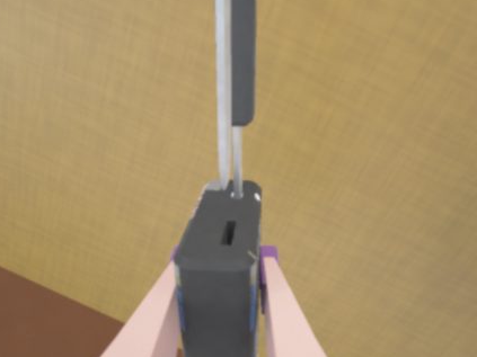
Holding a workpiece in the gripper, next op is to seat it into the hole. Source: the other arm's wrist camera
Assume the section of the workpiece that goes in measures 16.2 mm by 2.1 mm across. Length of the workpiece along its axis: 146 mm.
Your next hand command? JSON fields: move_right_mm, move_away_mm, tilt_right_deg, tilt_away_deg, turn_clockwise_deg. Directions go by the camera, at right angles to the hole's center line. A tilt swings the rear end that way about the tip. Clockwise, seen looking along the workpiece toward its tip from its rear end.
{"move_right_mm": 0.7, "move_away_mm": -2.9, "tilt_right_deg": -1, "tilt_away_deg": -3, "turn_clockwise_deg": 0}

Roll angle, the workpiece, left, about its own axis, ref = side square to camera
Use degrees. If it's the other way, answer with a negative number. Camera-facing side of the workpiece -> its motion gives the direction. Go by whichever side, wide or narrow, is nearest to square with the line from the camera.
6.8
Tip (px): [225, 184]
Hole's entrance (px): [229, 231]
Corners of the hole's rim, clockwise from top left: [226, 219], [236, 219], [231, 244], [220, 244]
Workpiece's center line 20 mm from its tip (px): [224, 120]
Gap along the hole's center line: 15.9 mm
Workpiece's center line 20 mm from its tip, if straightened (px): [224, 121]
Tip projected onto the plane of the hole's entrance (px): [226, 227]
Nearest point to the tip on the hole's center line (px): [228, 187]
